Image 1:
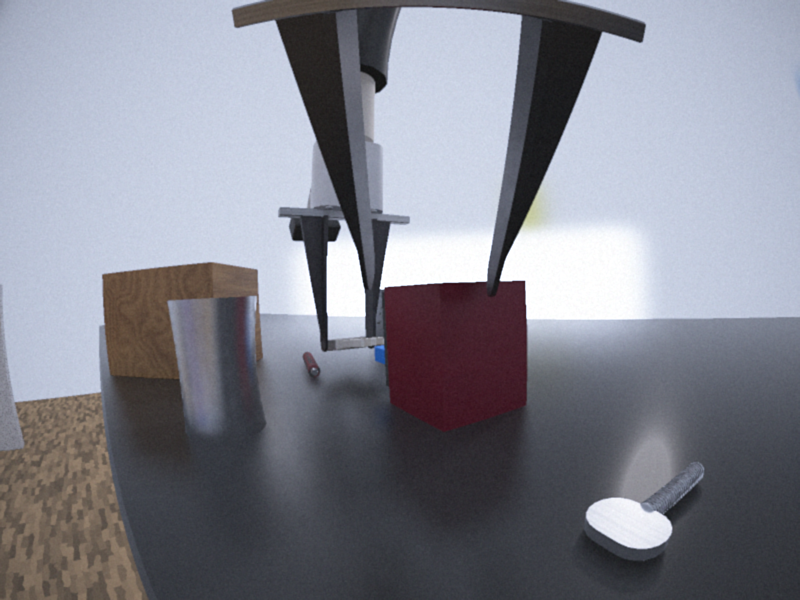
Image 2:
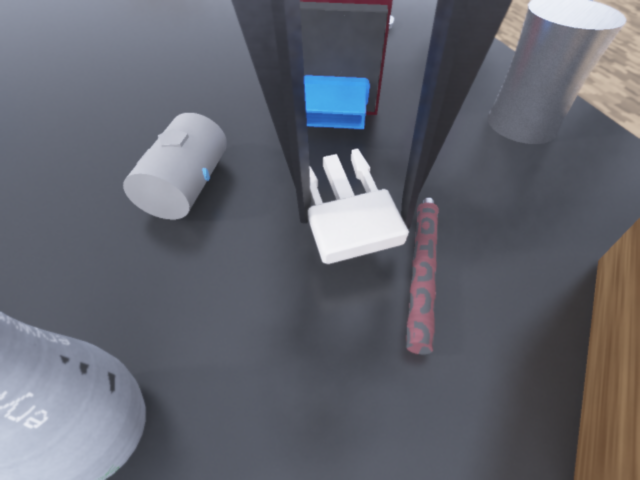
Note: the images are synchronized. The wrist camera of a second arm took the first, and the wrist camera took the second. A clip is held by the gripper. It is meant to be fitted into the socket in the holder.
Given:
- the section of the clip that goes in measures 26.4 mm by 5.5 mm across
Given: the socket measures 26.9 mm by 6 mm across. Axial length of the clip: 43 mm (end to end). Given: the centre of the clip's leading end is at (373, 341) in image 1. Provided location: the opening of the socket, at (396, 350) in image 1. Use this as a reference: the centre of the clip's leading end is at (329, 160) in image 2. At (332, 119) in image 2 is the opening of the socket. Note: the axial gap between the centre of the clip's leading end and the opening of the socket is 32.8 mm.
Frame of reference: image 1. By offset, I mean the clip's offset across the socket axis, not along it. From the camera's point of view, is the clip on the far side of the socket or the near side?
The near side

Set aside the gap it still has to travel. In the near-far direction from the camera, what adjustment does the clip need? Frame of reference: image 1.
Move it farther from the camera.

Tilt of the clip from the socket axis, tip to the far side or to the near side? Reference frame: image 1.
far side

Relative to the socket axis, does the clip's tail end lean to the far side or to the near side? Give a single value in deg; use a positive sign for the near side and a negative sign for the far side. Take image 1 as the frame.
17.0

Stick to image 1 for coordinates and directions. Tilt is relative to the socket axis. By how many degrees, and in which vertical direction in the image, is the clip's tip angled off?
12.9° up

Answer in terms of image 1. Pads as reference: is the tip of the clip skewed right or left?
right
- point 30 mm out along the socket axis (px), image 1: (376, 345)
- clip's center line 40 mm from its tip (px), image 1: (338, 344)
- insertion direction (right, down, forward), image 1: [0.47, 0.00, -0.88]
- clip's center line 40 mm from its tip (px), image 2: (363, 241)
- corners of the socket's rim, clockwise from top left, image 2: (303, 112), (362, 115), (361, 126), (303, 123)
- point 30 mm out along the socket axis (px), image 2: (328, 160)
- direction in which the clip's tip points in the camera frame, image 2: [-0.28, -0.80, 0.53]
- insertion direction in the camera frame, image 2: [0.07, -0.75, 0.65]
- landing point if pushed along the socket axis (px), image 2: (333, 115)
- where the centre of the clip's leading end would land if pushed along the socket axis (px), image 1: (395, 347)
